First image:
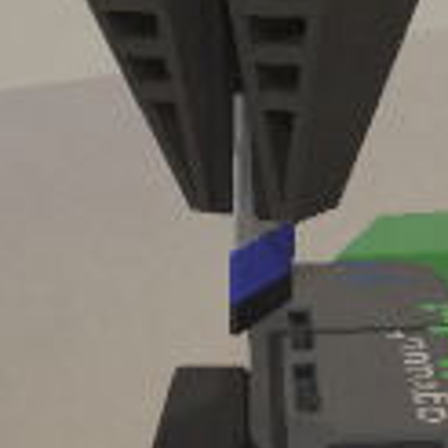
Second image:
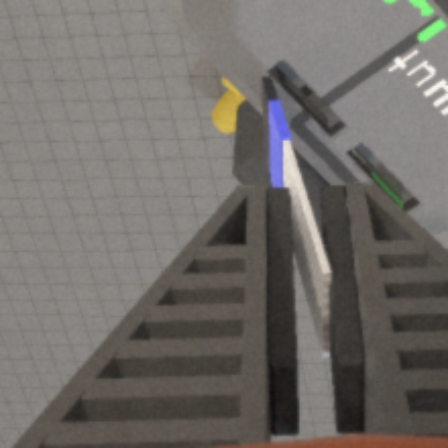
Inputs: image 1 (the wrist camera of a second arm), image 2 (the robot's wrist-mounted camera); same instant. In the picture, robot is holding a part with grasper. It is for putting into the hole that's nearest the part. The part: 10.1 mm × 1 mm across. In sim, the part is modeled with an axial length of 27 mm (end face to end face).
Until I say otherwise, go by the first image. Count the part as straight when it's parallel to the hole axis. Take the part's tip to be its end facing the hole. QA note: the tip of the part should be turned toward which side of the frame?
Right
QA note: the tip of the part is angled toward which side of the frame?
Left
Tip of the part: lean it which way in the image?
Right
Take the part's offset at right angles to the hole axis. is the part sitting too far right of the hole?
no
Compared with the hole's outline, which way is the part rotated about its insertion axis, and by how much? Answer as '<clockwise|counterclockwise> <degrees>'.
clockwise 37.1
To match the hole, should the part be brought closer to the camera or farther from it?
Closer
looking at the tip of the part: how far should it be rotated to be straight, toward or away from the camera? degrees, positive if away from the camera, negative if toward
-7.5°
